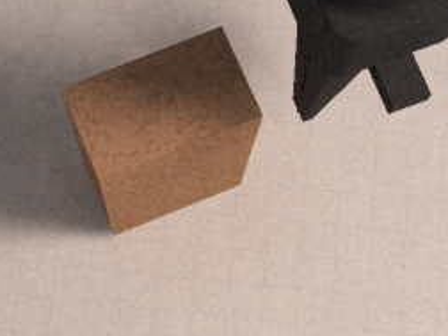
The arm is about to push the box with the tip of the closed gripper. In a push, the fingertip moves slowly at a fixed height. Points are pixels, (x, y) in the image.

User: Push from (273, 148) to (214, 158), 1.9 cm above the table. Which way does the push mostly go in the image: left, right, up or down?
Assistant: left

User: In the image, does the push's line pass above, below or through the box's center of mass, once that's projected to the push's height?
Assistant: Through it

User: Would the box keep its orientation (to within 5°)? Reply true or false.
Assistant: true
